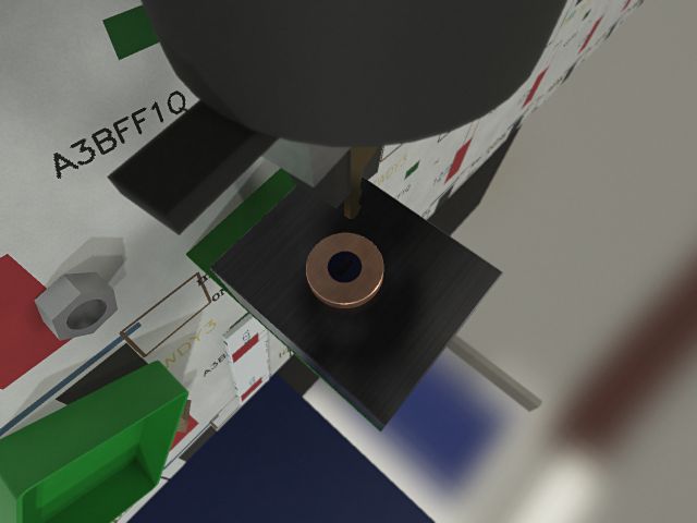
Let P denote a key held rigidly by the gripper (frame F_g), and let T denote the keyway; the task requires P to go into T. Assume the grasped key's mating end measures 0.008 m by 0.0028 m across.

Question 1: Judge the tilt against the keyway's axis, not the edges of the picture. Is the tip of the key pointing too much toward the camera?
Yes
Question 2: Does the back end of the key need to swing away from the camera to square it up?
No
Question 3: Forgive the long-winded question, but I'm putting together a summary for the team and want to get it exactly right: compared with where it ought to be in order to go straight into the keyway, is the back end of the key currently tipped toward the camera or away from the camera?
Away
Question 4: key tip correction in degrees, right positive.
2
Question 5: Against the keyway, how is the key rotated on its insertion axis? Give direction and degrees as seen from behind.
Anticlockwise 5°
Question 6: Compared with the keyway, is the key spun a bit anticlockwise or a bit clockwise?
anticlockwise
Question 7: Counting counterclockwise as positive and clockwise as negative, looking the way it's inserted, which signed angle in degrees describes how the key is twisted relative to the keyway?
5°
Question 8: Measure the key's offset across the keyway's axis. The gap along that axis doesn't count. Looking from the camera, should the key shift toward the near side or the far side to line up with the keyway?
Near side
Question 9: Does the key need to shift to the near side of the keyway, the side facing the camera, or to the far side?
near
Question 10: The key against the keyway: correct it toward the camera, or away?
toward the camera
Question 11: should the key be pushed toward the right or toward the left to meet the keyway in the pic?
toward the left
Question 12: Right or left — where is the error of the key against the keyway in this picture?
Right
